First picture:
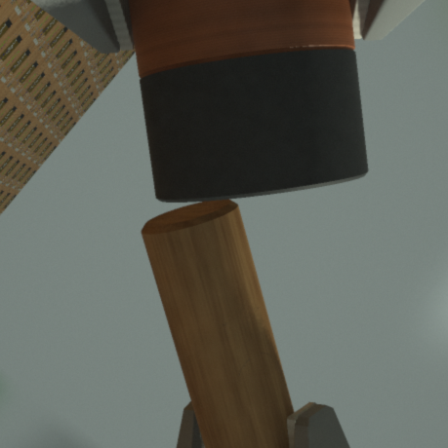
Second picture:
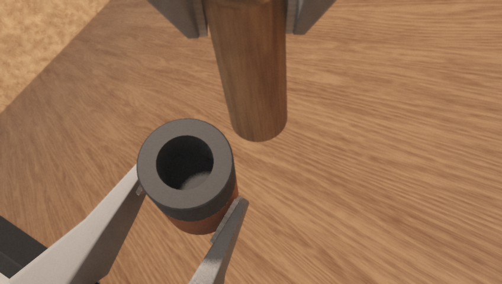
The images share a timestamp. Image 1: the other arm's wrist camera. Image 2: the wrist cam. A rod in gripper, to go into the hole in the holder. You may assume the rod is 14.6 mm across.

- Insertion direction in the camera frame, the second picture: [0.01, 0.36, 0.93]
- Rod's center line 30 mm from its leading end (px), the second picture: (248, 38)
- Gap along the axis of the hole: 3.7 mm
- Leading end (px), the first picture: (188, 212)
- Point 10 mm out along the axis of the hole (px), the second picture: (178, 148)
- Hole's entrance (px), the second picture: (184, 162)
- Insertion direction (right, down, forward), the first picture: [-0.13, -0.99, -0.11]
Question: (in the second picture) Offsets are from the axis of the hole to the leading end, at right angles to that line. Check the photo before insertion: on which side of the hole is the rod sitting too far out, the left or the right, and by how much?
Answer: The right, 20.7 mm
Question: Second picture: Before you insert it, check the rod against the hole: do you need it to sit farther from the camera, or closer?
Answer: Closer
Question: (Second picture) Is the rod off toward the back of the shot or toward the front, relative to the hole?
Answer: Toward the back
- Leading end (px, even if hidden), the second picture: (258, 119)
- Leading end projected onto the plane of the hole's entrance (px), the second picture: (258, 124)
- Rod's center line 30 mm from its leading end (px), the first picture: (241, 399)
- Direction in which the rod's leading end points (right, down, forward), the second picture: [0.08, 0.49, 0.87]
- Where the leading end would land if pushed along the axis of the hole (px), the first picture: (184, 186)
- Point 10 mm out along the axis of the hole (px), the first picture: (271, 269)
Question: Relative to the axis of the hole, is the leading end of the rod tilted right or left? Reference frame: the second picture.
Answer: Right
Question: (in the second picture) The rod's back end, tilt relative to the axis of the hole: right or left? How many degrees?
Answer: Left, 2°
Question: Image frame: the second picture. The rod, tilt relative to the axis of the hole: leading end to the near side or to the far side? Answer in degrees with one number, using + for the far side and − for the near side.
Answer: -9
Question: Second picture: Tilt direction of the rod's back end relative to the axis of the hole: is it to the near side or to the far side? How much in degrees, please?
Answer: Far side, 9°
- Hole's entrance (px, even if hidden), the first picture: (261, 186)
